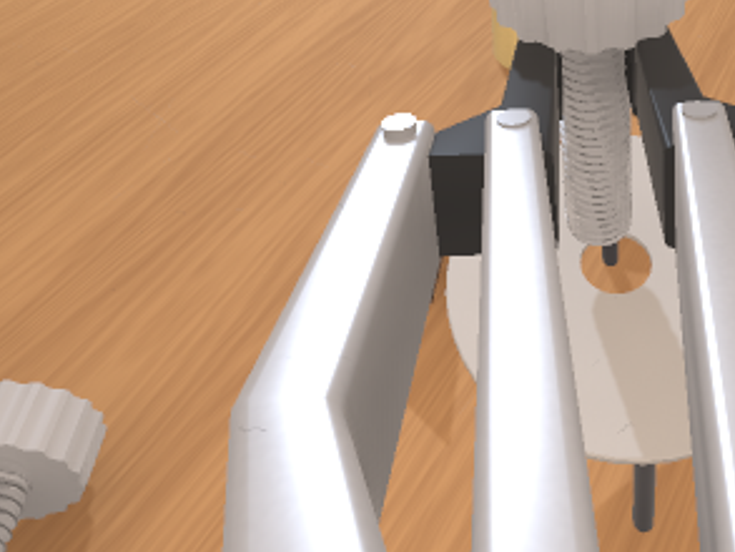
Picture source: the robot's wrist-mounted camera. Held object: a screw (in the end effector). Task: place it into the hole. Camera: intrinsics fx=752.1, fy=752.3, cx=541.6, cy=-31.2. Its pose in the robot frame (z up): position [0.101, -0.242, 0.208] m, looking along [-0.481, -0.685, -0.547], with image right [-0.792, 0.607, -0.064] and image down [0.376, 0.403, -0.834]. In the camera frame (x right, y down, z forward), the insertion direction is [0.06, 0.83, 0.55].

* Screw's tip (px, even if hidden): (599, 220)
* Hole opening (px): (615, 261)
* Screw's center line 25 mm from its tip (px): (595, 147)
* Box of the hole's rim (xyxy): [580, 231, 651, 293]
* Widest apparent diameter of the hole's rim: 72 px
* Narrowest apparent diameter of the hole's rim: 62 px
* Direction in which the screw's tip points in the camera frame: [0.07, 0.83, 0.55]
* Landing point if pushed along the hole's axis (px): (600, 247)

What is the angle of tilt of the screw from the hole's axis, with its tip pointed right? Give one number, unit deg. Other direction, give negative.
0

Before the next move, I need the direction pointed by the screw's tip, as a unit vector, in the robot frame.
[-0.01, 0.00, -1.00]

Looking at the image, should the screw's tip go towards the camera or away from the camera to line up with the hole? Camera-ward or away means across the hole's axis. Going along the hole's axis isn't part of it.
Towards

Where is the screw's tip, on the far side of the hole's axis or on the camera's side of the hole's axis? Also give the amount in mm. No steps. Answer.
Far side, 4.0 mm

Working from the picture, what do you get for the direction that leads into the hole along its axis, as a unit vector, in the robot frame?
[0.00, 0.00, -1.00]
